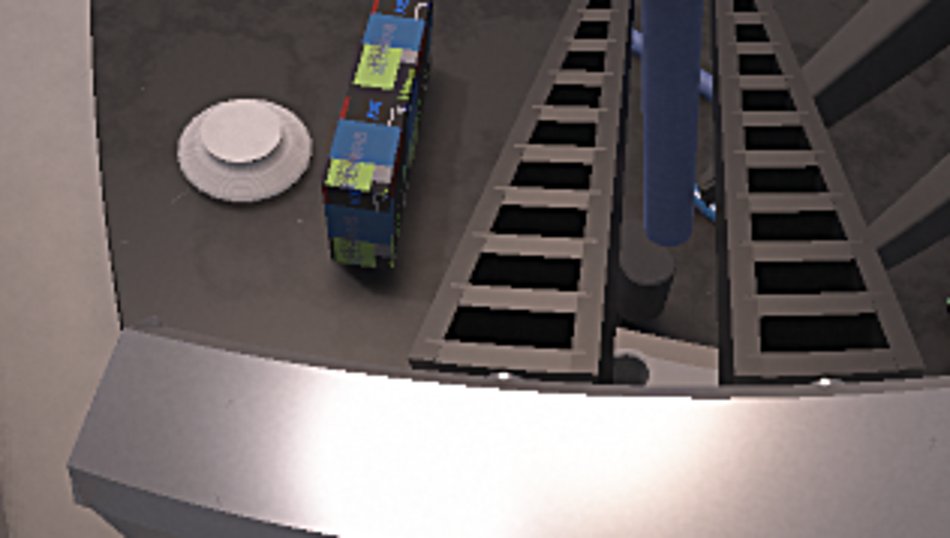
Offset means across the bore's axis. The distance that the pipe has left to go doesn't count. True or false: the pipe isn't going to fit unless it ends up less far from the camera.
True
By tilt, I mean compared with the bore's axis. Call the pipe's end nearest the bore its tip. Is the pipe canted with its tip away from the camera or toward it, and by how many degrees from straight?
Tip away from the camera, 3°
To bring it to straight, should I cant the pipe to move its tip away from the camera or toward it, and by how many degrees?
Tip toward the camera, 3°
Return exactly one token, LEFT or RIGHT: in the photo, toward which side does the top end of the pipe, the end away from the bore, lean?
LEFT
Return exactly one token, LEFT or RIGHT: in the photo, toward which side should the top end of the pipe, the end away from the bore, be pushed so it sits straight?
RIGHT
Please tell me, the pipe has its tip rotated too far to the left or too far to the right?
Too far to the right.
